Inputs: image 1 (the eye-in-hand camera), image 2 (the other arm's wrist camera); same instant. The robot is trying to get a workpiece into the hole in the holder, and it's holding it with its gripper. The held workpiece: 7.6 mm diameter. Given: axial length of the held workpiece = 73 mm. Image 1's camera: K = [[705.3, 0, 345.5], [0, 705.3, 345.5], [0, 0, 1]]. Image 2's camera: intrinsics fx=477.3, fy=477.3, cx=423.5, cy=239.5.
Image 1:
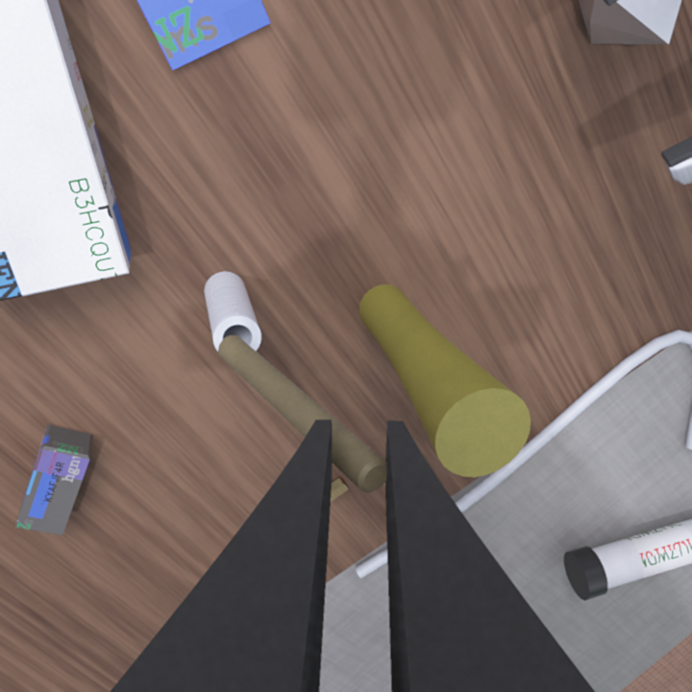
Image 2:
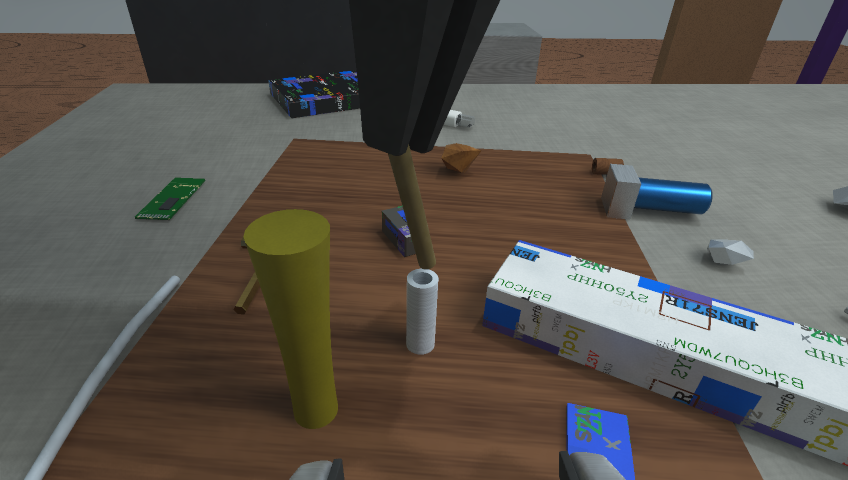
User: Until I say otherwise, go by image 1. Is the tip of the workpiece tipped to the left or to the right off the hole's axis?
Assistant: Left
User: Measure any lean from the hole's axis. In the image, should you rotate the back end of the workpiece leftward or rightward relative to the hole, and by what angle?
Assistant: Leftward, 18°
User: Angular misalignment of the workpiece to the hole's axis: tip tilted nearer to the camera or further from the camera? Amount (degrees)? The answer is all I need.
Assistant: Nearer, 3 deg
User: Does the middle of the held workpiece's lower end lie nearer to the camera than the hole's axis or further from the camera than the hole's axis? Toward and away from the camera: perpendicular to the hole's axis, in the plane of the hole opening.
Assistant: Nearer
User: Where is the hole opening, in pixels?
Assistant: x=237, y=338
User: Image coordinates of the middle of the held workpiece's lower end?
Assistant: x=229, y=346
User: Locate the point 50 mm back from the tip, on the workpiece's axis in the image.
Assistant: x=319, y=427
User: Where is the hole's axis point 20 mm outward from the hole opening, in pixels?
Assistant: x=245, y=368
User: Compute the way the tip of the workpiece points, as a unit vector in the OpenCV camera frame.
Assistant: [-0.53, -0.36, 0.77]
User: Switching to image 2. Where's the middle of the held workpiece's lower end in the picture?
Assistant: x=427, y=263
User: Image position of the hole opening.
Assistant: x=422, y=278
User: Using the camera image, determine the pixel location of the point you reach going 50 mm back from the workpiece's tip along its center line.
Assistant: x=405, y=176
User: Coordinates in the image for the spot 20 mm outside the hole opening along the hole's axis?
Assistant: x=423, y=240
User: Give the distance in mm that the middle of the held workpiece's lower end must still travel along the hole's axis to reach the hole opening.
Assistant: 6.4 mm
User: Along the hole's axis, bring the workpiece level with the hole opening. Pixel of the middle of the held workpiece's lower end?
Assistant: x=427, y=275
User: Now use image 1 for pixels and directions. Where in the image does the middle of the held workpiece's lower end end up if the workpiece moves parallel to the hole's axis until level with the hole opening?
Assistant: x=227, y=337
